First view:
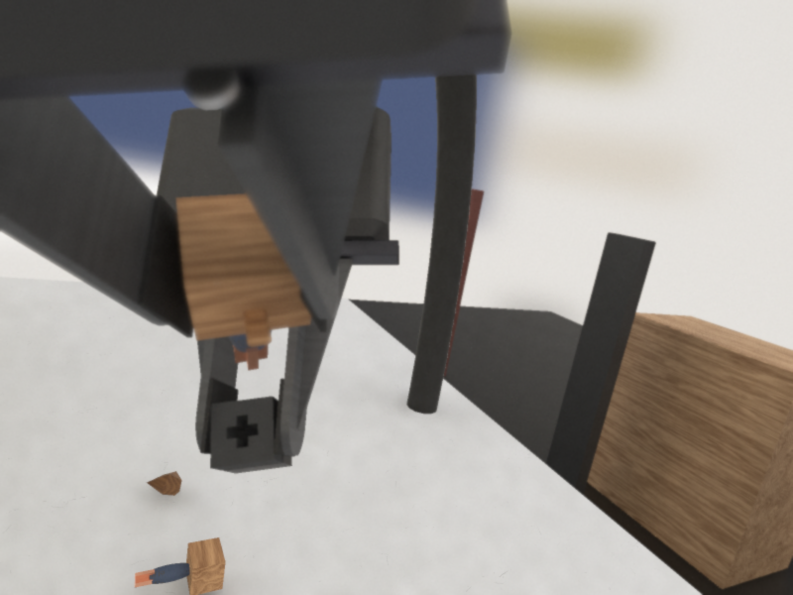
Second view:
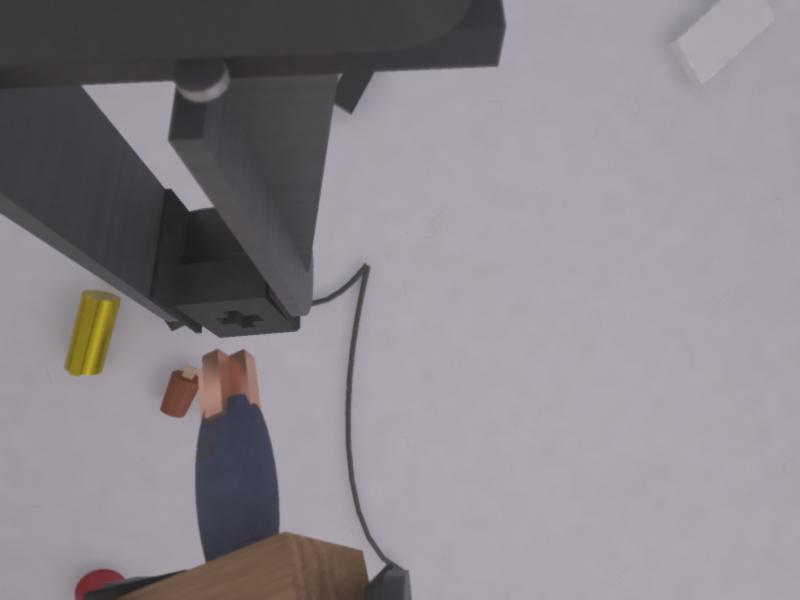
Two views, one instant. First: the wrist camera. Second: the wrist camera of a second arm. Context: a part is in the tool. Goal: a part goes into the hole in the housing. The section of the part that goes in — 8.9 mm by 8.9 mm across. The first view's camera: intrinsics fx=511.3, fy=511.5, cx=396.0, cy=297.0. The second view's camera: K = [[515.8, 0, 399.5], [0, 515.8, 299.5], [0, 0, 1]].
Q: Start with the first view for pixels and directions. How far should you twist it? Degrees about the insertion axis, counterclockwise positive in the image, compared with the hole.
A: -9
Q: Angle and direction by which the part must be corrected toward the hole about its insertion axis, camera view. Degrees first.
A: 9° clockwise
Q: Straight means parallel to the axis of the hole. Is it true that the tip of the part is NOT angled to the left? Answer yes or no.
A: no
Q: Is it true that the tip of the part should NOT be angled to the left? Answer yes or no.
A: yes
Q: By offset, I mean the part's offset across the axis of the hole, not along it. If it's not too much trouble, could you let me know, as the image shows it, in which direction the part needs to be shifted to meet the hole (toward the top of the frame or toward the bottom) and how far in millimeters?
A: Toward the bottom of the frame, 18.7 mm
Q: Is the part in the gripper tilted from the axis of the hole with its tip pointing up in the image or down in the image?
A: Down
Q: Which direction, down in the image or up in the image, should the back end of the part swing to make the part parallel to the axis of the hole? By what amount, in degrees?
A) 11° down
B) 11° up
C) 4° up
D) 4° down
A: A
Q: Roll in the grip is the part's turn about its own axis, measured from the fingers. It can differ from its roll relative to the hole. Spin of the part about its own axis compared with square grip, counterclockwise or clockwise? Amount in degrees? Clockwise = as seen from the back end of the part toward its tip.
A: Counterclockwise, 16°
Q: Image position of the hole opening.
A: (242, 431)
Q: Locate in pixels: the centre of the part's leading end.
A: (251, 356)
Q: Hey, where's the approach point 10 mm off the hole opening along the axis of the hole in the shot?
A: (230, 426)
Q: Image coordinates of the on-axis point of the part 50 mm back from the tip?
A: (246, 246)
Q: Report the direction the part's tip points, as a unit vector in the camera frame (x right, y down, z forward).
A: [-0.21, 0.55, 0.81]
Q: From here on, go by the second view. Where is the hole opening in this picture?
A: (240, 319)
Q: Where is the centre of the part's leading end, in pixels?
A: (226, 362)
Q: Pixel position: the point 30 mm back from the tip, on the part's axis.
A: (242, 550)
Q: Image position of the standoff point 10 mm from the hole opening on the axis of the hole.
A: (234, 364)
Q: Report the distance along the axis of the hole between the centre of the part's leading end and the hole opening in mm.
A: 15.5 mm
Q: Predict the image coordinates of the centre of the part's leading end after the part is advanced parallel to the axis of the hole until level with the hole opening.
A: (236, 279)
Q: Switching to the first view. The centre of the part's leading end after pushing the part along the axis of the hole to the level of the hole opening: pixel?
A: (266, 370)
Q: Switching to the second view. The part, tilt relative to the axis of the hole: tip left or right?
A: Left
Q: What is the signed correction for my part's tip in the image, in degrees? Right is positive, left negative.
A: 10°
